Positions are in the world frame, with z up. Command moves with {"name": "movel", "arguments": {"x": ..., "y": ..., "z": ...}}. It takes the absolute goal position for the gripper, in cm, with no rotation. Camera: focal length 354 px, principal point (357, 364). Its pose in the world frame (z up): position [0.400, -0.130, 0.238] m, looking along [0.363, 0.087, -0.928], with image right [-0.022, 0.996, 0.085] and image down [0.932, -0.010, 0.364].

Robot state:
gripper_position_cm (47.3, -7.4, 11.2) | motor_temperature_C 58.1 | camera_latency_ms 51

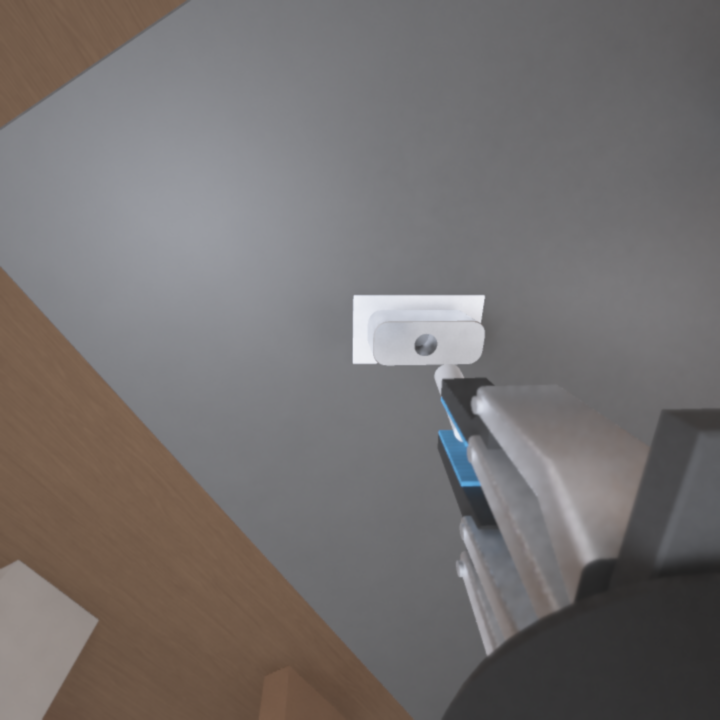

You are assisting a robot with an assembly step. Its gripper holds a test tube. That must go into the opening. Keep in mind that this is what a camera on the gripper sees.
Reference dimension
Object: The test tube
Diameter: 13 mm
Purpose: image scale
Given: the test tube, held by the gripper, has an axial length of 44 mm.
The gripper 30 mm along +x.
{"name": "movel", "arguments": {"x": 50.3, "y": -7.4, "z": 11.2}}
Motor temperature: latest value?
58.1 C
